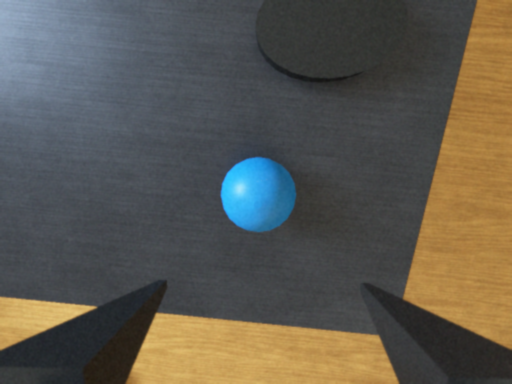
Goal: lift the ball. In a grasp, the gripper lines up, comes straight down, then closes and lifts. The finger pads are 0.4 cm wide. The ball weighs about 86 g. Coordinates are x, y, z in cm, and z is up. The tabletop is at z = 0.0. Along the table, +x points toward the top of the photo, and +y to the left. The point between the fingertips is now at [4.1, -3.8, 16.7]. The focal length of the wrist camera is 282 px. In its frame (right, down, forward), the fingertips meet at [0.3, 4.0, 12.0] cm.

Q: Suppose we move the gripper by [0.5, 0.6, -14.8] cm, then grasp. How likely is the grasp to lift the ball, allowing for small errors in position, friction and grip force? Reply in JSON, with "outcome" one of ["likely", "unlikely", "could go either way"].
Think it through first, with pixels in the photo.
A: Open fingertips: [213, 191] and [301, 191]
Their height above the table: 1.9 cm
Way in: clear.
The fingers overlap it by 4.6 cm from their tips.
Width at the pads: 6.5 cm
Once gripped, the pads press on it head-on.
Weight: about 86 g
Center of mass: [258, 194], 0.1 cm horizontally from the middle of where it's gripped
The pads can hold that.
Answer: {"outcome": "likely"}

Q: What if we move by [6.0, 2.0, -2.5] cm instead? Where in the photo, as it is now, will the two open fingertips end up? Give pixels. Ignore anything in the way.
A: [132, 137] and [308, 138]

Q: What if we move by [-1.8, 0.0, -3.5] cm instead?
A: [190, 278] and [336, 280]

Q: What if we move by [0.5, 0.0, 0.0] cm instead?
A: [166, 273] and [361, 276]

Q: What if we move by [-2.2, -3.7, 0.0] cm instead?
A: [253, 329] and [441, 333]
